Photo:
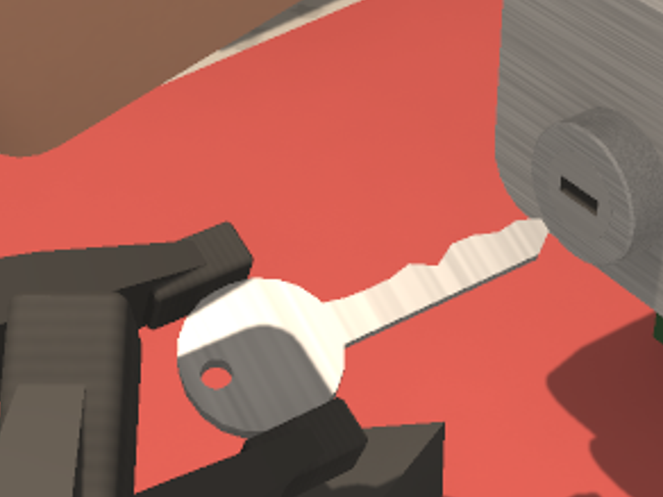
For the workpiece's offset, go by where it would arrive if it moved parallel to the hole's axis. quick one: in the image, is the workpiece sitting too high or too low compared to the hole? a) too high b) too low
b
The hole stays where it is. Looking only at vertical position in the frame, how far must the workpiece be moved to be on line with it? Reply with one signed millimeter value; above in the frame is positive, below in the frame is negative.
+2 mm
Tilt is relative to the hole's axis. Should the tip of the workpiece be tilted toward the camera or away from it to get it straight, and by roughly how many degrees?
Away from the camera, 11°
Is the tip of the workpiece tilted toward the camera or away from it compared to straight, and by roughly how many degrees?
Toward the camera, 11°
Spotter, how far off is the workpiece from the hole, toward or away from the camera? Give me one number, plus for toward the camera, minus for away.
-2 mm
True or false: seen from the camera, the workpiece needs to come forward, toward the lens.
True
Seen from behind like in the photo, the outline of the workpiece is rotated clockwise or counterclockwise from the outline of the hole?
clockwise
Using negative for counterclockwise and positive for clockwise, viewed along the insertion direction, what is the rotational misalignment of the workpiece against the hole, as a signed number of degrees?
+25°
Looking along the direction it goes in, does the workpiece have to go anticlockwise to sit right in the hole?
Yes
